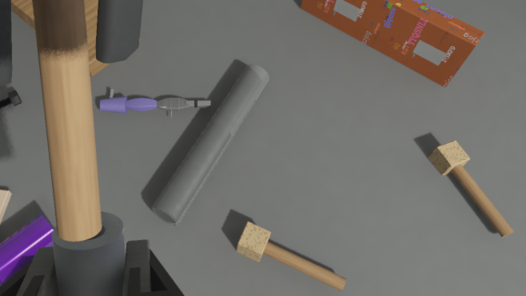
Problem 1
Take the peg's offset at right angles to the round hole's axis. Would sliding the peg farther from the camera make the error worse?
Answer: No

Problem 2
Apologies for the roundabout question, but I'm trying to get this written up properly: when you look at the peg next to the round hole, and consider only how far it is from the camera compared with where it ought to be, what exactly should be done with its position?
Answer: Move it farther from the camera

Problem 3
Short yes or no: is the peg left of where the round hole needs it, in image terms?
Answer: Yes

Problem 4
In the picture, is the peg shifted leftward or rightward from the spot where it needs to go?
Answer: It's shifted leftward.
